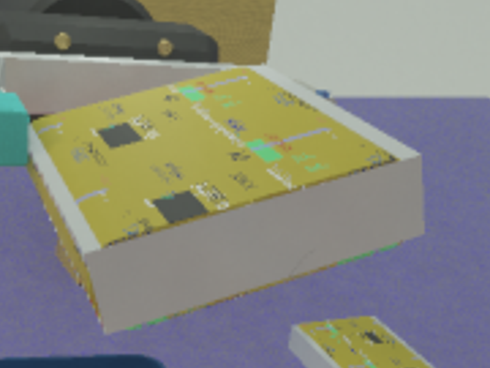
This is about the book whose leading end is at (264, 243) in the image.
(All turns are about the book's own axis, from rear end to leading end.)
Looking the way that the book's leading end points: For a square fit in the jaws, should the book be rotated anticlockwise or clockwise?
Anticlockwise

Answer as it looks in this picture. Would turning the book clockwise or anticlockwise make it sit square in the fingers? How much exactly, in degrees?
16.2° clockwise

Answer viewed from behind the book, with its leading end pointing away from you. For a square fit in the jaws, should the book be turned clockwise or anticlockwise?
Anticlockwise

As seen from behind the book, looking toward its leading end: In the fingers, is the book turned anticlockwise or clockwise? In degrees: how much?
16.2° clockwise
